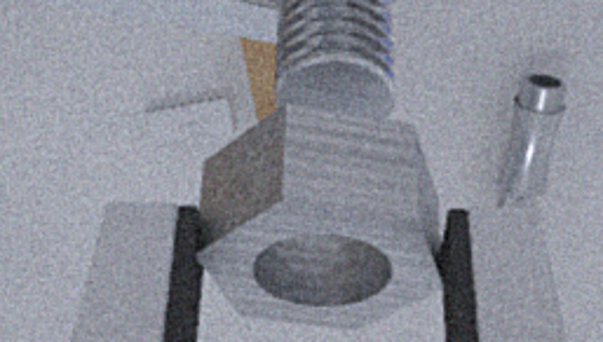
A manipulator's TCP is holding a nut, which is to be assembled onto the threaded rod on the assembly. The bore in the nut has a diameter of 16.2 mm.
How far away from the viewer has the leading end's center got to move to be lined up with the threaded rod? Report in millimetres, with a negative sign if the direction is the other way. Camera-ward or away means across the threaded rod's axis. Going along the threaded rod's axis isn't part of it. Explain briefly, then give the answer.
Leading end at (323, 178), threaded rod at (334, 101)
Gap along the axis ≈ 10.3 mm
Pushed straight on, it lands at (324, 114)
Its miss has a component of 12.5 px away from the viewer
Scale that way ≈ 5.21 px/mm
Offset = 12.5 / 5.21 = 2.4 mm
Answer: -2.4
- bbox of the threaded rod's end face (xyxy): [277, 61, 391, 137]
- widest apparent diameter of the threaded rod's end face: 114 px
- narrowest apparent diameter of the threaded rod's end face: 76 px
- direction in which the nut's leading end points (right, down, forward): [0.00, -0.84, 0.54]
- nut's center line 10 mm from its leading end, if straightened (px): (323, 246)
